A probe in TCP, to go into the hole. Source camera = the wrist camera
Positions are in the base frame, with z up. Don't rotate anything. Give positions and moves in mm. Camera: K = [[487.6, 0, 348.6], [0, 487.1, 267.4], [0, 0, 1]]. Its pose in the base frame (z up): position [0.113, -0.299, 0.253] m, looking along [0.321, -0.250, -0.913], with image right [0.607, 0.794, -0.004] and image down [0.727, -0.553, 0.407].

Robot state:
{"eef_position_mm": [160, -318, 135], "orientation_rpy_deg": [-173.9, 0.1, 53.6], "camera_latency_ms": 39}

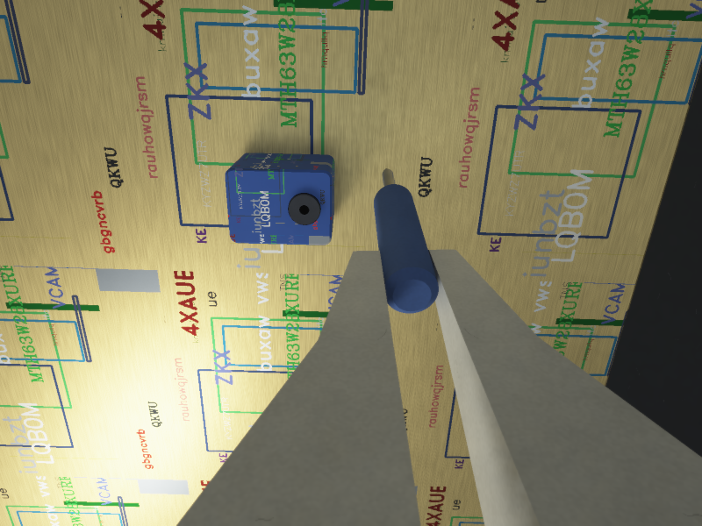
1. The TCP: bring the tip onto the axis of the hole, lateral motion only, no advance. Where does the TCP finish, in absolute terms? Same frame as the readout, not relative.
[159, -361, 135]
